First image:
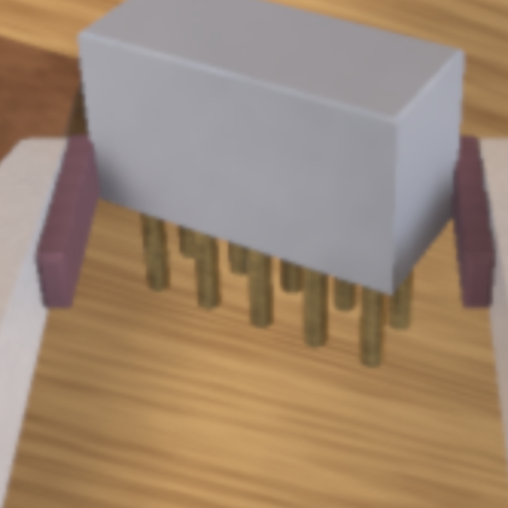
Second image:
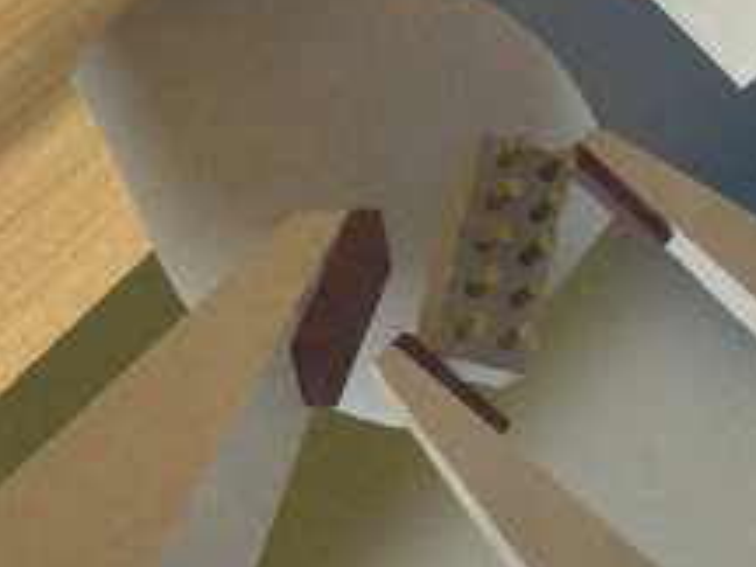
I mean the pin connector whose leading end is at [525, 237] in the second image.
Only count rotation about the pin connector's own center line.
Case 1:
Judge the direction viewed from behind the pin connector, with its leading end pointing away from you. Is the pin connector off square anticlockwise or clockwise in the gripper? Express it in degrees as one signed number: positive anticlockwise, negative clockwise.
-28
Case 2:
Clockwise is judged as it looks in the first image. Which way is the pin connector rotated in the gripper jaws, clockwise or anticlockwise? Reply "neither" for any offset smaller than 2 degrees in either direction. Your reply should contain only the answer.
Clockwise
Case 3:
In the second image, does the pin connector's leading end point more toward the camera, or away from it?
Toward
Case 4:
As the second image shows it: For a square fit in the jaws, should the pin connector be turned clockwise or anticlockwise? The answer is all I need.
Clockwise
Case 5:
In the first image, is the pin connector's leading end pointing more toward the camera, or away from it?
Away
